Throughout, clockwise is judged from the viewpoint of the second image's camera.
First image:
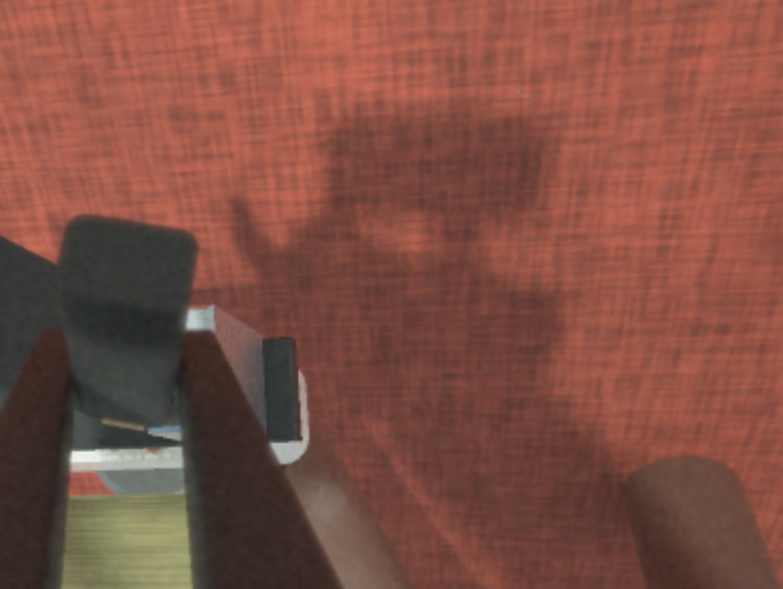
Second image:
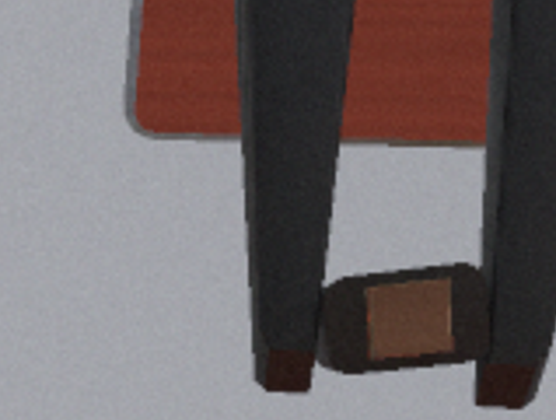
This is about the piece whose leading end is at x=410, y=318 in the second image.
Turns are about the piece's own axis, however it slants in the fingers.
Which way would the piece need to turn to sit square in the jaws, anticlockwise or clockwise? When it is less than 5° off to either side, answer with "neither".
clockwise
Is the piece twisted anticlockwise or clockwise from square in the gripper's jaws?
anticlockwise
